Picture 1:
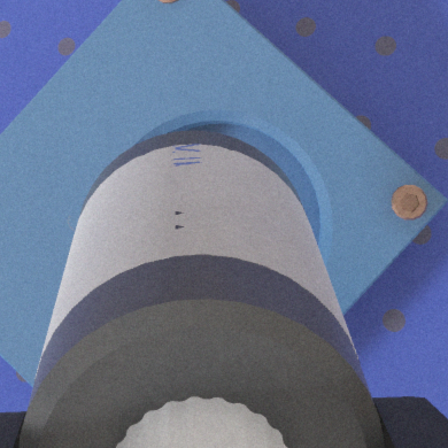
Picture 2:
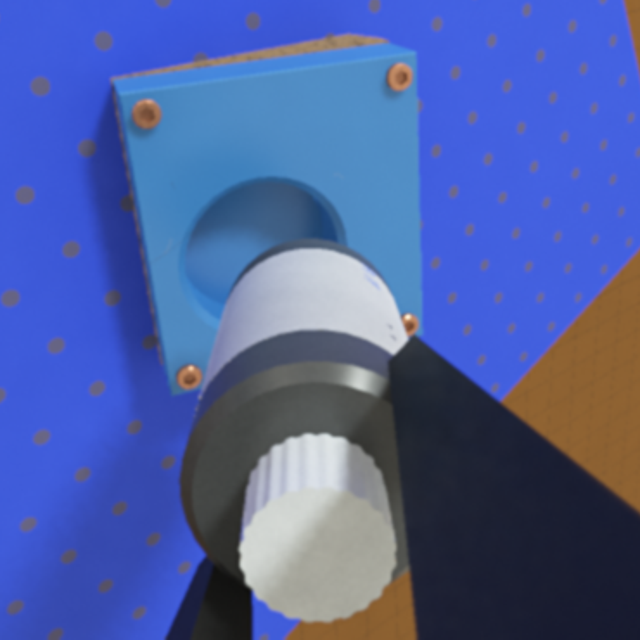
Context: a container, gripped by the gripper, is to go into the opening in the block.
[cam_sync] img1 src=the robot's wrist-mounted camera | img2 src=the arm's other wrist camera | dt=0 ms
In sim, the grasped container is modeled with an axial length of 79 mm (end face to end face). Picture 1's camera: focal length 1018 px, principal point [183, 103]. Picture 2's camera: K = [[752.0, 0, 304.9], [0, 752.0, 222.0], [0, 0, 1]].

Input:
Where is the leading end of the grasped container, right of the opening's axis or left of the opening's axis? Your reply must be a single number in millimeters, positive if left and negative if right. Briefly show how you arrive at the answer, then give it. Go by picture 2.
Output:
Leading end at [310, 318], opening at [265, 260]
Gap along the axis ≈ 35.7 mm
Pushed straight in, it lands at [268, 256]
Its miss has a component of 2.8 px right
Scale that way ≈ 3.71 px/mm
Offset = 2.8 / 3.71 = 0.8 mm
So: -0.8

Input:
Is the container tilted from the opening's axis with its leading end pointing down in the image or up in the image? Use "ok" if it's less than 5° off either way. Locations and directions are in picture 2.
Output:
down

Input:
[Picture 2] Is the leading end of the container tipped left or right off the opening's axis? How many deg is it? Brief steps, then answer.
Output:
Leading end at [310, 318]
50 mm back along its center line: [313, 433]
If it were straight, that would be at [404, 458]
The difference has a component of 87.7 px left
At about 6.0 px/mm, that's 87.7 / 6.0 = 14.6 mm
Its tail end leans asin(14.6 / 50) = 17° that way, so its leading end points right
So: right, 17°

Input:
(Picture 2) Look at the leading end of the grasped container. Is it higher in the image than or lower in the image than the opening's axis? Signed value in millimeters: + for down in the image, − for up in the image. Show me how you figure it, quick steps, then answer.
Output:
Leading end at [310, 318], opening at [265, 260]
Gap along the axis ≈ 35.7 mm
Pushed straight in, it lands at [268, 256]
Its miss has a component of 3.2 px up in the image
Scale that way ≈ 3.49 px/mm
Offset = 3.2 / 3.49 = 0.9 mm
So: -0.9
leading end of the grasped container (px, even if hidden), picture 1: [192, 237]
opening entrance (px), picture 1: [215, 225]
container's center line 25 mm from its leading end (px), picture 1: [195, 303]
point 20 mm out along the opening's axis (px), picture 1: [207, 231]
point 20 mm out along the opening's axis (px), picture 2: [286, 292]
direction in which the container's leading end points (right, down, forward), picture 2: [-0.01, -0.24, 0.97]
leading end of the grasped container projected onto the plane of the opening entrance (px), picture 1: [209, 225]

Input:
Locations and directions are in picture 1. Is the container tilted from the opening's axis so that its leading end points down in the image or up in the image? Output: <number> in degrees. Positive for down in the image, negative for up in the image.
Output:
-17

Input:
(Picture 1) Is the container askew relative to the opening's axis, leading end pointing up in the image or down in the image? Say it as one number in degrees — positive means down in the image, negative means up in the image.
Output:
-17
